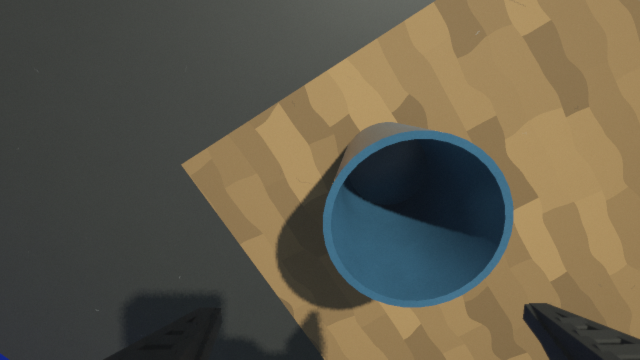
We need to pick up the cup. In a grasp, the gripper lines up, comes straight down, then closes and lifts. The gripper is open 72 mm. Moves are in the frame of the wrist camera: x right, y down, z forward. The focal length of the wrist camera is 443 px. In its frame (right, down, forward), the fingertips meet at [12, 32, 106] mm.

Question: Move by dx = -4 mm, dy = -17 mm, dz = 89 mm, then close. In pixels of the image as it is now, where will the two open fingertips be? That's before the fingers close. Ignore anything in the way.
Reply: [257, 214] and [421, 211]

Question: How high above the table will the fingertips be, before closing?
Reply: 93 mm

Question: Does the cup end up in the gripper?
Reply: Yes.
